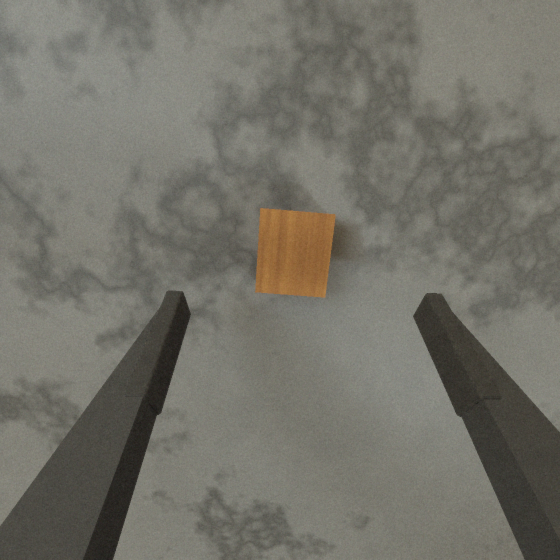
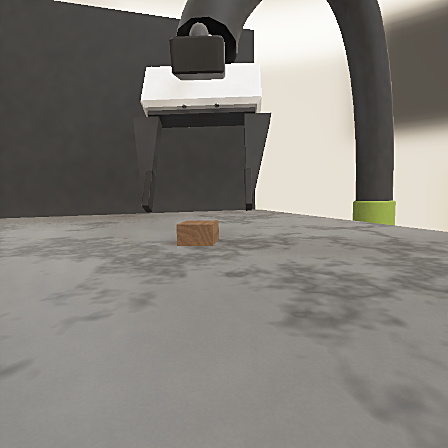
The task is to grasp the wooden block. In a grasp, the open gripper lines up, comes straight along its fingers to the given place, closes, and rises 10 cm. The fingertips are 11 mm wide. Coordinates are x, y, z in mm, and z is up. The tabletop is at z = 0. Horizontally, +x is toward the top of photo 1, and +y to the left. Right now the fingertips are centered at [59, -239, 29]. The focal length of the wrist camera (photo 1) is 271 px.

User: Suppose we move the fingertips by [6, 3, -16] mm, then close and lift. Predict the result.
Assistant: It's held firmly, and lifts cleanly.

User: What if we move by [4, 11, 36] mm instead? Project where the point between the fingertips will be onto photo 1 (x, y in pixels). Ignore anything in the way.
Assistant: [274, 334]

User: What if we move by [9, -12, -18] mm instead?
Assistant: [327, 272]
